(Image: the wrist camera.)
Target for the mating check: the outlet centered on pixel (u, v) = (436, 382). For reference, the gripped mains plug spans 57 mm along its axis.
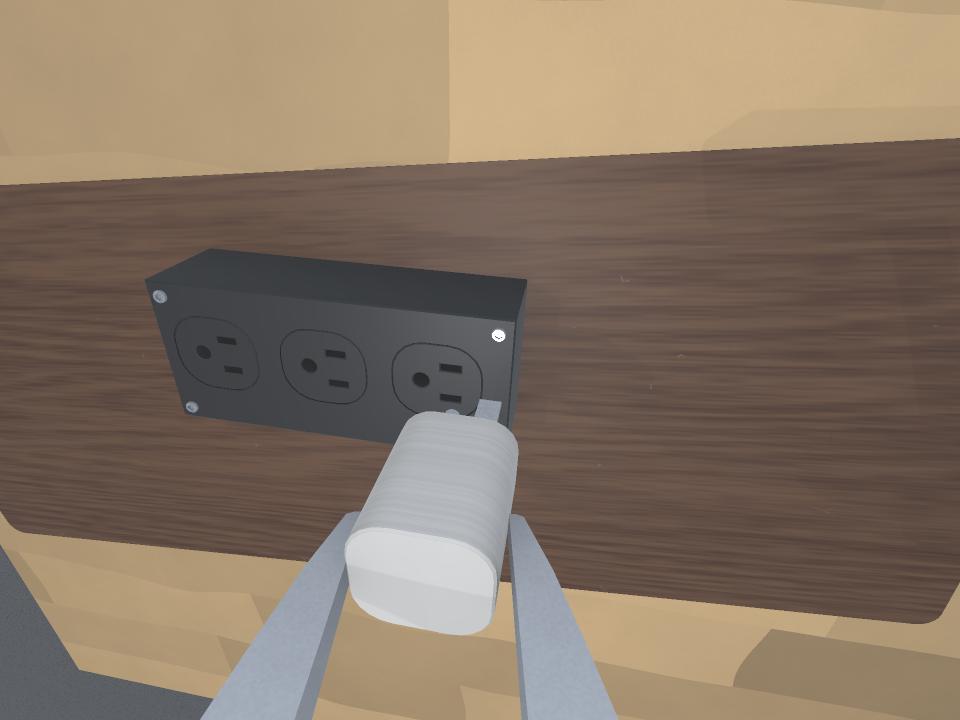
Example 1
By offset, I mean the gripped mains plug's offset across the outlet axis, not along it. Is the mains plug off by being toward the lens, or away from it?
Toward the lens, 14.5 mm.

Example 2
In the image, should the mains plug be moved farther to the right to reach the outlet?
No

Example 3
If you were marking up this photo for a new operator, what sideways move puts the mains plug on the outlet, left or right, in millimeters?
Left, 14.9 mm

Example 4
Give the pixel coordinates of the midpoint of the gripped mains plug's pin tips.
(472, 417)

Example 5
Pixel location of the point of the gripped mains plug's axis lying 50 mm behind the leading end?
(428, 555)

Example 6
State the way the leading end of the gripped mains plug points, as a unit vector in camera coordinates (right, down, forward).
[0.17, -0.48, 0.86]

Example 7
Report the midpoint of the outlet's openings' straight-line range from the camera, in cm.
18.5 cm

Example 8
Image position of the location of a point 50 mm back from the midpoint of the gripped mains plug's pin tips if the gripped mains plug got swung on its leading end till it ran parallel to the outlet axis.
(428, 555)

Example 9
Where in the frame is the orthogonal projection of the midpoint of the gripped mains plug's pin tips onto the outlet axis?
(412, 434)

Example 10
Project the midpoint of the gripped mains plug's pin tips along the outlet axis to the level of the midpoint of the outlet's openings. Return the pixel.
(488, 365)

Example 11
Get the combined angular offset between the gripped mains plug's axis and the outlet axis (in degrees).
0°
